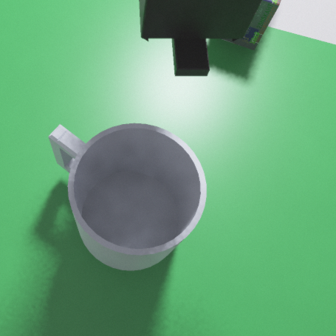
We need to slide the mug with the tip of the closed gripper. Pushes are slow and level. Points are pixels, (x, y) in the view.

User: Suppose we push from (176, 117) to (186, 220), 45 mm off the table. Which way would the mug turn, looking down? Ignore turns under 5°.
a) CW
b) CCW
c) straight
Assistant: a
